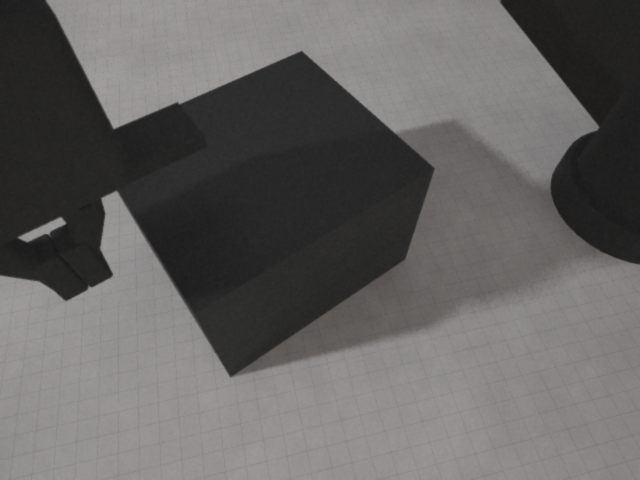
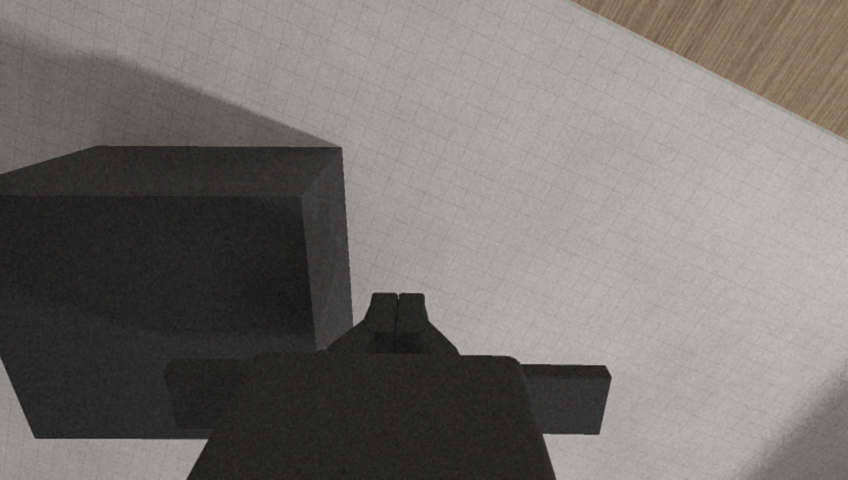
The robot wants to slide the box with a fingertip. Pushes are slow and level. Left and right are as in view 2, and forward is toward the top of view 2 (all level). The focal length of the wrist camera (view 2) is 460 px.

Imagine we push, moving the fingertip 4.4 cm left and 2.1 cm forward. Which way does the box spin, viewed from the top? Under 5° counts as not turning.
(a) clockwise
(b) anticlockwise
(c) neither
b

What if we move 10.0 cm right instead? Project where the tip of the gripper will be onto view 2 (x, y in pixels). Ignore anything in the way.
[661, 306]

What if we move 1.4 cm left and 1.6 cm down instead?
[365, 285]

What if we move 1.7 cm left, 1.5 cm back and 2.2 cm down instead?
[363, 309]

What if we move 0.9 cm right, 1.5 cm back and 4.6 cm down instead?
[421, 283]
